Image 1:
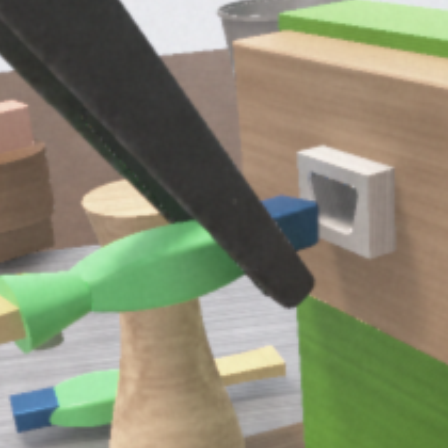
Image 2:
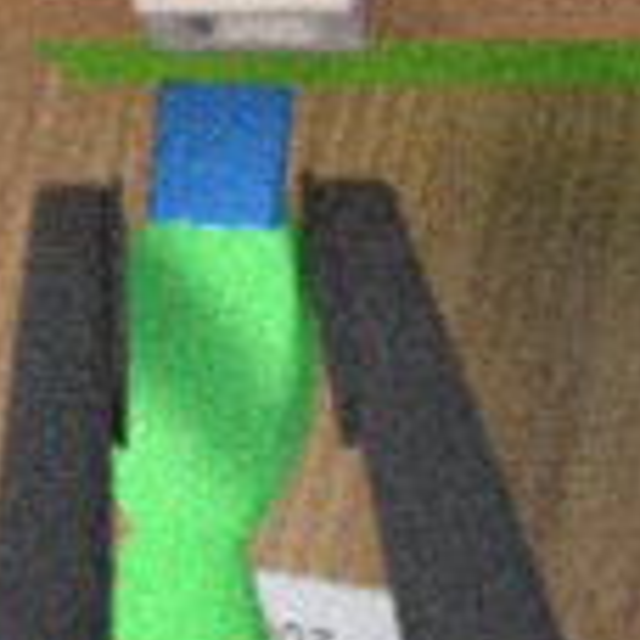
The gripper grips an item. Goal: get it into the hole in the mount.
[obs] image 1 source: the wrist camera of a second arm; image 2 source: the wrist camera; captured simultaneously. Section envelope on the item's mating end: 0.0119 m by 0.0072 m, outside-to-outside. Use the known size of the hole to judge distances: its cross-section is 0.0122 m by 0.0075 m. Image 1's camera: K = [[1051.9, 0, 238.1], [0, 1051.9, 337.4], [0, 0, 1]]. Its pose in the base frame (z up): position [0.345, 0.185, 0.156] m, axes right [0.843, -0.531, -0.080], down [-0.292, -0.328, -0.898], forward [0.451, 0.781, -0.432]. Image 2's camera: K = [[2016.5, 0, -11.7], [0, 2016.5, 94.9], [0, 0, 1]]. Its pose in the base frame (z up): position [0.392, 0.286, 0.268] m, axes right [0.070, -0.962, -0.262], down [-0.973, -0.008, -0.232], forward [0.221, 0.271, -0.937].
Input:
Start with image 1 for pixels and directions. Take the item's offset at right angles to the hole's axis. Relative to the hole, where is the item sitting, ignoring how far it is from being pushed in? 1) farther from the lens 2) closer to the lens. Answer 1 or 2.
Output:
1

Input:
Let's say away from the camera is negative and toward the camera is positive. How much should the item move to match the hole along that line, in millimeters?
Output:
+1.9 mm

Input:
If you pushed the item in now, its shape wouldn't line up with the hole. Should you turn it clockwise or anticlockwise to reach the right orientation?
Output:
Turn it clockwise.

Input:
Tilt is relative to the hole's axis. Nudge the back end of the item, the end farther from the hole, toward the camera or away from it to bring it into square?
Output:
Toward the camera

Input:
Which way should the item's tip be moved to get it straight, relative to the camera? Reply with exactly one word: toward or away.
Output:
away
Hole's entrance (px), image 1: (332, 204)
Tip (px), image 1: (303, 219)
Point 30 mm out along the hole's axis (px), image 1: (162, 254)
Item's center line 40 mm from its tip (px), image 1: (60, 298)
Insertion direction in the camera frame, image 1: [0.84, -0.29, 0.45]
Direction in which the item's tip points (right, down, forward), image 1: [0.87, -0.32, 0.37]
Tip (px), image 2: (236, 89)
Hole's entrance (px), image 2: (252, 30)
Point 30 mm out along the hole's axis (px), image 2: (237, 385)
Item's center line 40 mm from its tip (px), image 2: (185, 564)
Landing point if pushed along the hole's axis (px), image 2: (238, 35)
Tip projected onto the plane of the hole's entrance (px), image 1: (327, 212)
